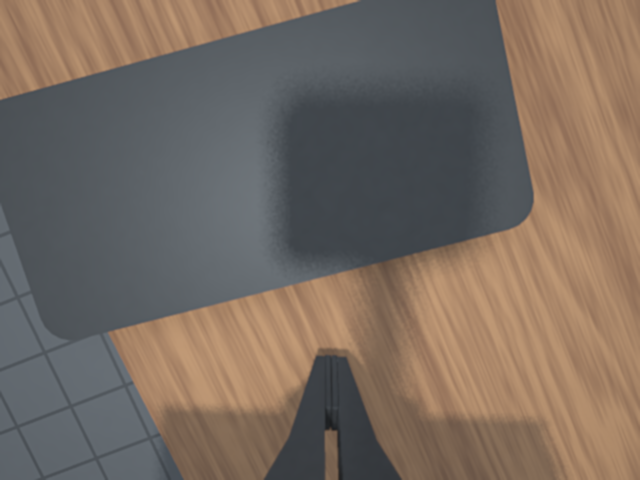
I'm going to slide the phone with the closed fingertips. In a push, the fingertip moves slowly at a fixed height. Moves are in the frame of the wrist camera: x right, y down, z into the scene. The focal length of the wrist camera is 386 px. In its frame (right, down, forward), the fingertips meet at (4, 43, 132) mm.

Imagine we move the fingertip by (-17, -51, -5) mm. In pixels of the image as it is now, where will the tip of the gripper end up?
(279, 216)

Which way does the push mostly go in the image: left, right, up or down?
up

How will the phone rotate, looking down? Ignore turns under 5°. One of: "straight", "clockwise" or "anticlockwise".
straight
